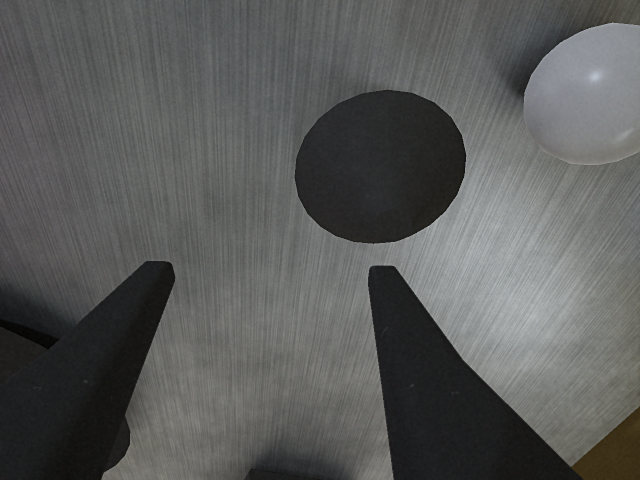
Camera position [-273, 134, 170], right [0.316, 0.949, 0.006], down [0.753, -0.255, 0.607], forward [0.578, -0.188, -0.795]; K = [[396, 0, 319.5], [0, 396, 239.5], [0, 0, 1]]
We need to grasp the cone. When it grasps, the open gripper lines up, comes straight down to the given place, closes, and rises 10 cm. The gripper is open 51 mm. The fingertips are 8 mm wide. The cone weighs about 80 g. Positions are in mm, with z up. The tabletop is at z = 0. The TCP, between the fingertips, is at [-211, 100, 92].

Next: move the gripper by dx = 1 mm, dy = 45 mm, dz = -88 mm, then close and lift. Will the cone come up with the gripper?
No

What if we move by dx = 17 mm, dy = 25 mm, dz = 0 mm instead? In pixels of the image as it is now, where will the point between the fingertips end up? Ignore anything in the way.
[378, 293]

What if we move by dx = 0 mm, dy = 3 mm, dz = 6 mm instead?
[279, 286]
